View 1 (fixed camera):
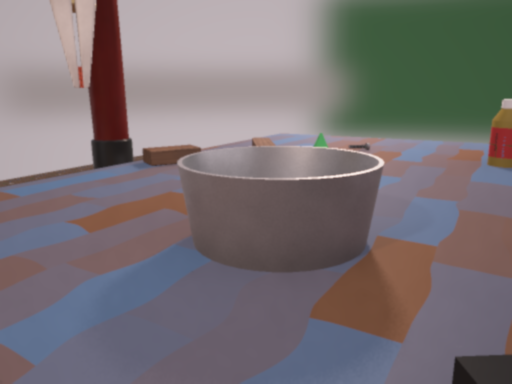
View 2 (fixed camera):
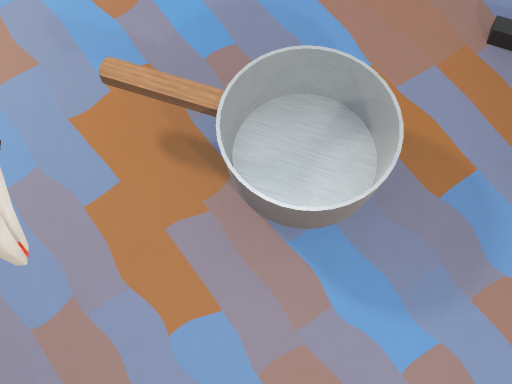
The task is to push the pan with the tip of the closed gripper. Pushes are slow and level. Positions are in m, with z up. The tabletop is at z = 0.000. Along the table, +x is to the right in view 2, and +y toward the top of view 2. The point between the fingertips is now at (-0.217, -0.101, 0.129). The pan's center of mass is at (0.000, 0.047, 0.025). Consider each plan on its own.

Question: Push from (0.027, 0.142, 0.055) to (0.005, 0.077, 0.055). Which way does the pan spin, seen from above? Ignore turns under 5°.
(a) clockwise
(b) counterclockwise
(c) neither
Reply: c

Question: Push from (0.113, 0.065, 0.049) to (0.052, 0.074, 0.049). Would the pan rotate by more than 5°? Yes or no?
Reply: Yes

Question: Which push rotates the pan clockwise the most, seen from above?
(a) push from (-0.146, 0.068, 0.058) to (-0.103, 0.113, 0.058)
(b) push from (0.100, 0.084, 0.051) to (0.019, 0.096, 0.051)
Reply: (a)

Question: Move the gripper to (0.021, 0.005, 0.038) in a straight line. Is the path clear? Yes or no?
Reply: No

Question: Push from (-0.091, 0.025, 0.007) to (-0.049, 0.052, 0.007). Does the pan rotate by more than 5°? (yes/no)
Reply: yes

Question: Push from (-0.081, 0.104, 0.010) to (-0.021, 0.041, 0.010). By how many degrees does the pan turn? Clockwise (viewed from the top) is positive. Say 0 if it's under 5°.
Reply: -23

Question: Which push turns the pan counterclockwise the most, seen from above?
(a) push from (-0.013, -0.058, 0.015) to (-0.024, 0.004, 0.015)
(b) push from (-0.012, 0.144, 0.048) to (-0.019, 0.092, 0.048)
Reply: (b)

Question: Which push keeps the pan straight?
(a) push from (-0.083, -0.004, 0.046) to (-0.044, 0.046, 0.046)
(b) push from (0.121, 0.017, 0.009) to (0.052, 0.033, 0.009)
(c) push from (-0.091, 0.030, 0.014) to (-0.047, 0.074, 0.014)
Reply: (b)
